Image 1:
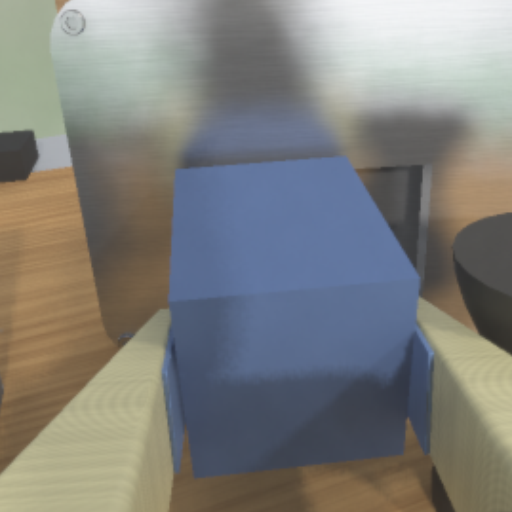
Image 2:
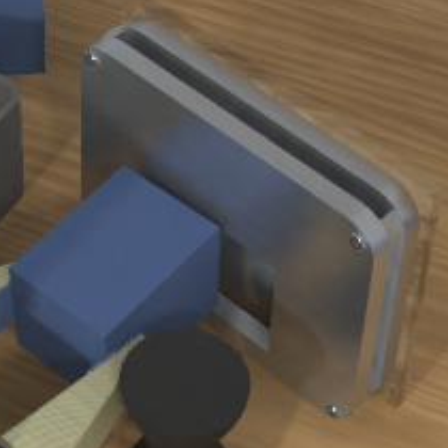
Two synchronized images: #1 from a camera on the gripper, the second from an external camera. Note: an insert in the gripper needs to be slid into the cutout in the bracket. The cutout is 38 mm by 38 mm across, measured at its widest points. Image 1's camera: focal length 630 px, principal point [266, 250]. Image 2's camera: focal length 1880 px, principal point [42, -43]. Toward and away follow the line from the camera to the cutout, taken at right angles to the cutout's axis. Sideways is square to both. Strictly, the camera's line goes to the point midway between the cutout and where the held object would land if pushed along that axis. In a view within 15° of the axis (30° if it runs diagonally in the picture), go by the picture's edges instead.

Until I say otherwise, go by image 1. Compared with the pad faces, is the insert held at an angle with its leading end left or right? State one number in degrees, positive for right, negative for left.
-2.9
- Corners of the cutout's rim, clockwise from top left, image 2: [177, 198], [276, 269], [267, 352], [173, 281]

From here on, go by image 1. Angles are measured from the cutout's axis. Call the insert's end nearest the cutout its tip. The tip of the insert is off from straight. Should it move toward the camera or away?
away

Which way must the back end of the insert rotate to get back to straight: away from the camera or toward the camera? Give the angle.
Toward the camera, 4.0°
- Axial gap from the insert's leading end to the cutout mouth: 2.2 mm
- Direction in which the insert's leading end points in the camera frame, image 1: [-0.11, -0.49, 0.87]
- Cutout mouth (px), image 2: [222, 275]
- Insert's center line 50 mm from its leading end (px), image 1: [298, 386]
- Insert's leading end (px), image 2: [171, 234]

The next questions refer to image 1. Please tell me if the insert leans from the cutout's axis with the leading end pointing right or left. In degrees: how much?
Left, 2.2°

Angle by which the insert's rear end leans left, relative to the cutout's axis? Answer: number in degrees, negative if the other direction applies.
-2.2
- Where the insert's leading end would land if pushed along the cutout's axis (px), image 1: [264, 233]
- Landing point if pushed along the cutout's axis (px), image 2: [176, 230]
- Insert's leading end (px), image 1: [265, 237]

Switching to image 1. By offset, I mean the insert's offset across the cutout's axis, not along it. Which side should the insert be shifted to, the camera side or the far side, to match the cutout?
The far side, 8.4 mm.

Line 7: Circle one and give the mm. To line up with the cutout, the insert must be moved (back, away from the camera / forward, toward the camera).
Back, away from the camera, 8.4 mm
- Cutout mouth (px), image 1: [346, 246]
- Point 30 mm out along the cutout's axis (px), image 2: [153, 333]
